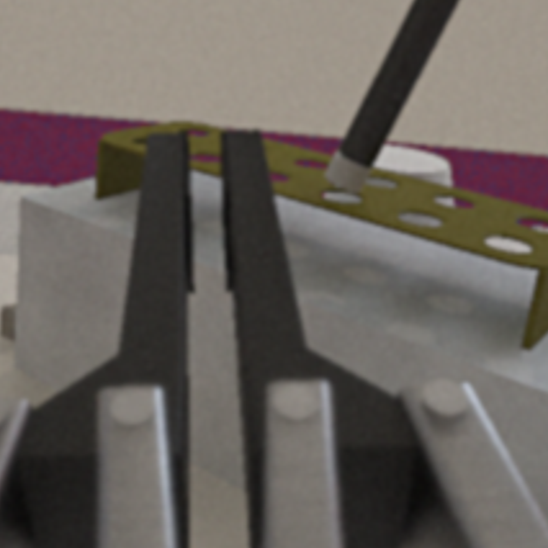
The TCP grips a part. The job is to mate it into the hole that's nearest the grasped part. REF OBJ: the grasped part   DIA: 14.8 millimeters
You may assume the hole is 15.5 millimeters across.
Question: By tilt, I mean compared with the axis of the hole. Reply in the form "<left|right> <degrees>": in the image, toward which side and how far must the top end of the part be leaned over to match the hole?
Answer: left 18
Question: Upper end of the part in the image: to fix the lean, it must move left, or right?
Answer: left
